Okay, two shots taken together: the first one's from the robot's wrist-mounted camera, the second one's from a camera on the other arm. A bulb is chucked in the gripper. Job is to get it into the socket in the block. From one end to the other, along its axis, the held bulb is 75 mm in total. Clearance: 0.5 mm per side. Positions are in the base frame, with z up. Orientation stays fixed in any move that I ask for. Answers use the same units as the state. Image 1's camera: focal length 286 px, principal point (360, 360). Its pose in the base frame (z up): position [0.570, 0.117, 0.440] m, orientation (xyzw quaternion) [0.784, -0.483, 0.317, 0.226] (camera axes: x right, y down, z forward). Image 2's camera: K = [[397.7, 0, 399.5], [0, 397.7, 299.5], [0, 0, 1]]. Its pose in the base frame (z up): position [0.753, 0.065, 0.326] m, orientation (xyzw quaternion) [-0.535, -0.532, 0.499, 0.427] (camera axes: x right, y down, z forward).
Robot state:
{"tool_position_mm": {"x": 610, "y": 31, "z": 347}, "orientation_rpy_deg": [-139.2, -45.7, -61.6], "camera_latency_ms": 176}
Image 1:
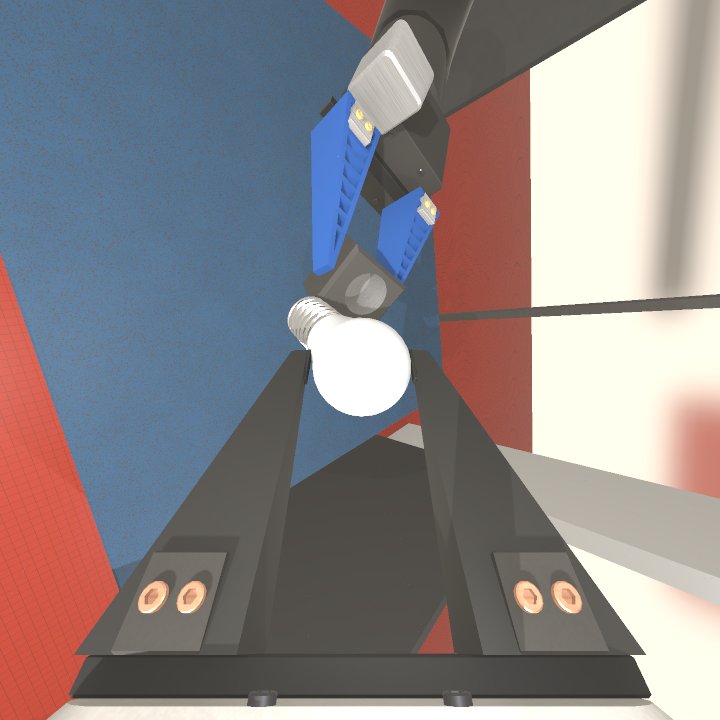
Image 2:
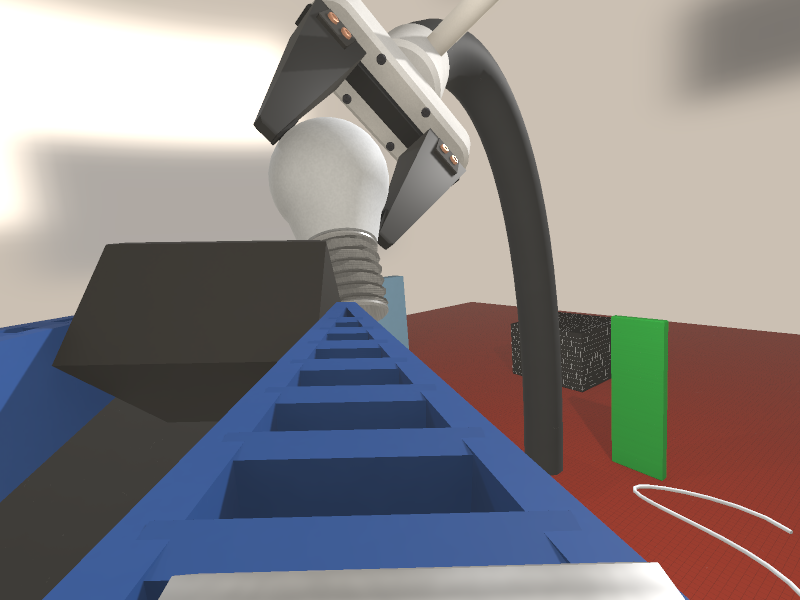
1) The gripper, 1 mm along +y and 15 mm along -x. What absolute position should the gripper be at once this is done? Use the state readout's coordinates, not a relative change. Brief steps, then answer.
Now at {"x": 610, "y": 31, "z": 347}
Move by {"x": -15, "y": 1, "z": 0}
x: 610 - 15 = 595
y: 31 + 1 = 32
z: 347 + 0 = 347
=> {"x": 595, "y": 32, "z": 347}

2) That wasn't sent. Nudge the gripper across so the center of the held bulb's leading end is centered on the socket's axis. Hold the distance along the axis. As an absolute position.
{"x": 635, "y": 10, "z": 367}
